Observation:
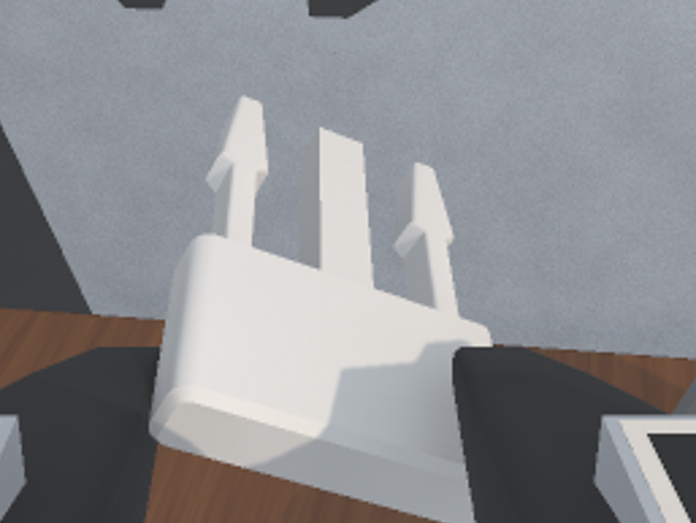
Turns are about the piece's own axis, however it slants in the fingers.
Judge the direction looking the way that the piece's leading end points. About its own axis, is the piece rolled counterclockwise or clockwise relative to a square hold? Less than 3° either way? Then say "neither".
clockwise
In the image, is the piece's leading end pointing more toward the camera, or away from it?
away
